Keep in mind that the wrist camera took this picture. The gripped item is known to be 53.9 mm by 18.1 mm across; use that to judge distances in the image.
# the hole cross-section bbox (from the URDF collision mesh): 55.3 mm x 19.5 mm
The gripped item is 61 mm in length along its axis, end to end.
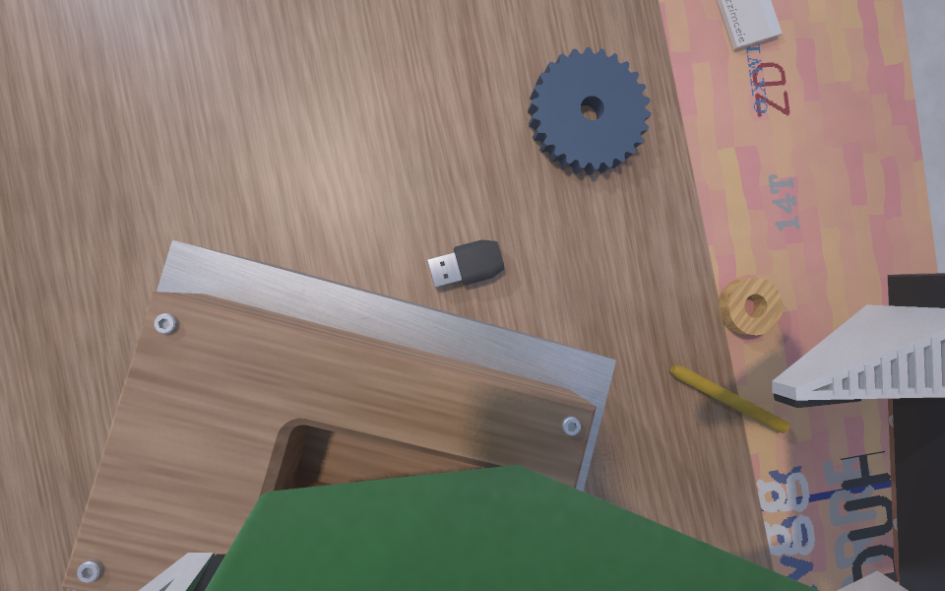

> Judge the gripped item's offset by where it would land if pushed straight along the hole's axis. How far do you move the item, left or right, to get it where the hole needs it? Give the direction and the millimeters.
1.5 mm left

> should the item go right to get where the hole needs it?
no

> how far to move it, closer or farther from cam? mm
closer, 0.9 mm

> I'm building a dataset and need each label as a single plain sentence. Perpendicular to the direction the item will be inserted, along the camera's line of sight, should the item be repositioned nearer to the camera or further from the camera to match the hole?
It should be repositioned nearer to the camera.

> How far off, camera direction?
0.9 mm too far from the camera.

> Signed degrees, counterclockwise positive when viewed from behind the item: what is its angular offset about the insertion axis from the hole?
+14

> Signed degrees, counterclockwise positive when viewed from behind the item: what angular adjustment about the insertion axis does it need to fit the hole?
-14

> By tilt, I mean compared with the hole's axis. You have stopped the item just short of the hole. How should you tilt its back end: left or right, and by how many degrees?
Left, 13°

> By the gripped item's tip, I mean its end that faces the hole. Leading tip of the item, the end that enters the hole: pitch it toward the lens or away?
Toward the lens

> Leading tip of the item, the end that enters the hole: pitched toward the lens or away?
Away

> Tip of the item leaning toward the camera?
No
